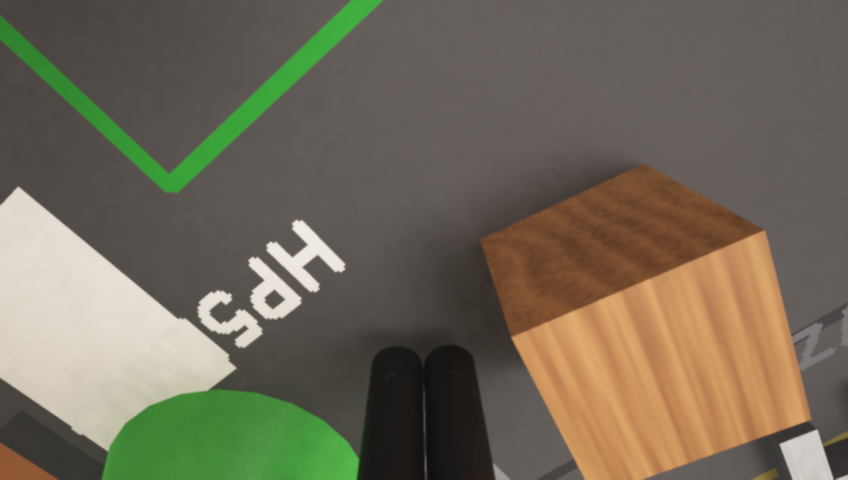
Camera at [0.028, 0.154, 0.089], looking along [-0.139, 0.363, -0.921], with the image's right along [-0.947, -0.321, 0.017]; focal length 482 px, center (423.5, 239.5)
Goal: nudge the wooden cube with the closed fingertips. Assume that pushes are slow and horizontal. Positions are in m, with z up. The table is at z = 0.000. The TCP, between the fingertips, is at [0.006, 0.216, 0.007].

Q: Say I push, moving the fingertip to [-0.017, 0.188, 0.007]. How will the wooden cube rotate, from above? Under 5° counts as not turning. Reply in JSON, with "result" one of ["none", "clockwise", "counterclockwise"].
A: {"result": "none"}

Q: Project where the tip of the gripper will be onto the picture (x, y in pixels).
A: [579, 299]

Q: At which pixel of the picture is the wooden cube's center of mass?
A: [621, 316]

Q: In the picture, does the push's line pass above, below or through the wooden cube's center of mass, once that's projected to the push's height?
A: Through it

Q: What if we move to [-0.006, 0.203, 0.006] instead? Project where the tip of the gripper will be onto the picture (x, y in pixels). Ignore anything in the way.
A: [497, 341]
